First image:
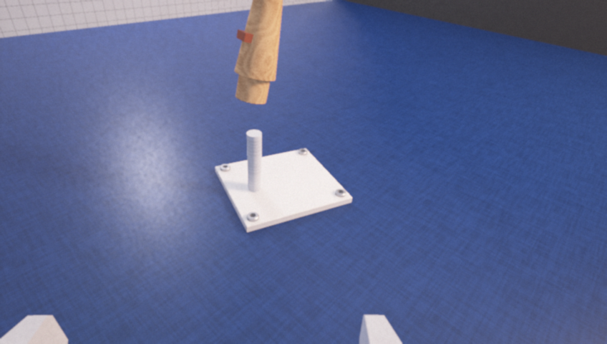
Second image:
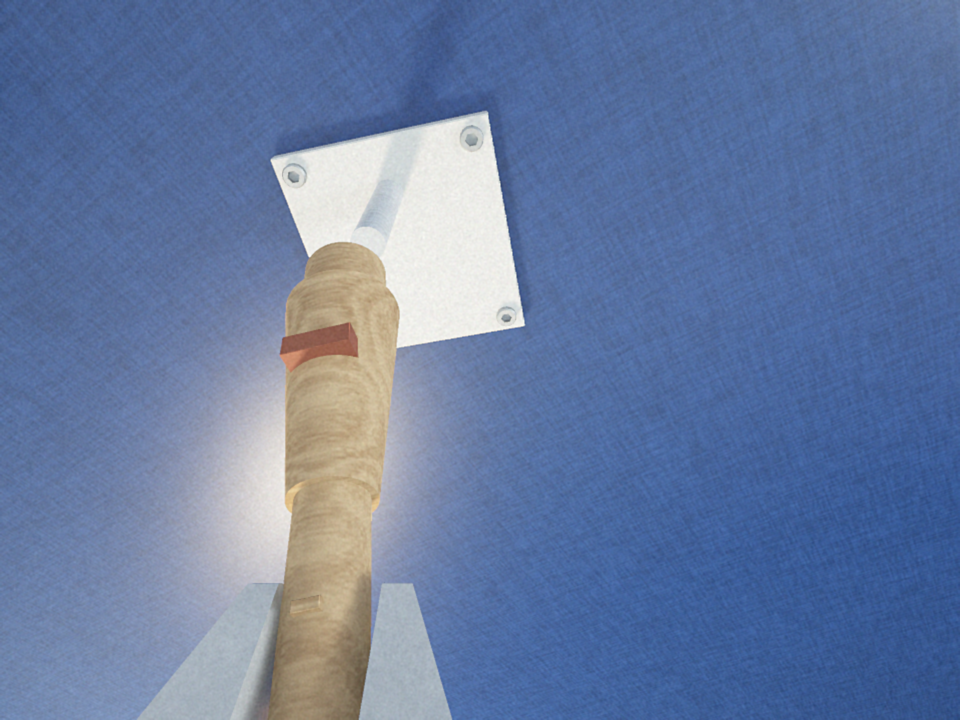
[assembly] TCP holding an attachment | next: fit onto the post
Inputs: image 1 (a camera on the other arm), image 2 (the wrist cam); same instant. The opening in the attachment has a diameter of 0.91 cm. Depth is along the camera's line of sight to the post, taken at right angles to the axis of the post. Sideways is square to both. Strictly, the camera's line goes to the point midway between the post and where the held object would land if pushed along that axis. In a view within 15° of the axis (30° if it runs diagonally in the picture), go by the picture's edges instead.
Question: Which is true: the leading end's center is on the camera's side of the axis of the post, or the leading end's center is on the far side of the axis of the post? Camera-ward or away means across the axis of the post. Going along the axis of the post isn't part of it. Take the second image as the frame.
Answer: camera's side

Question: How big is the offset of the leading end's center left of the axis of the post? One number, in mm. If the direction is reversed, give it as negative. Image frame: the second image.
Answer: +1.6

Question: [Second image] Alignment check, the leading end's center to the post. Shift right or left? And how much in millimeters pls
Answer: 1.6 mm right

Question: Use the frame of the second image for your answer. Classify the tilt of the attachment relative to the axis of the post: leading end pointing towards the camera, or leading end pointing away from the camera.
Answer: towards

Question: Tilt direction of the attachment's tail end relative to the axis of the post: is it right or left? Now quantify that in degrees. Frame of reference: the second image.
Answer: 11.8 deg right

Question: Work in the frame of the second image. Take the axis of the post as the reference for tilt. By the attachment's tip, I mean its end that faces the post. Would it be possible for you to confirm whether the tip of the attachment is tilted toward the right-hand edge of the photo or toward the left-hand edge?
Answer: It is tilted toward the left-hand edge.
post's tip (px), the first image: (254, 133)
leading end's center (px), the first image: (250, 99)
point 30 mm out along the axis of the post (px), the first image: (253, 81)
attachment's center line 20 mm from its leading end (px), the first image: (257, 61)
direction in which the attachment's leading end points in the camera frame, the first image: [-0.23, 0.89, 0.40]
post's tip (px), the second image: (367, 243)
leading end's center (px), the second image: (346, 274)
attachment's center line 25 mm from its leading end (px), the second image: (341, 359)
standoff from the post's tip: 20.7 mm
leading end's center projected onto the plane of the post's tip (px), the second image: (363, 236)
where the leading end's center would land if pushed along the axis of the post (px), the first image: (251, 134)
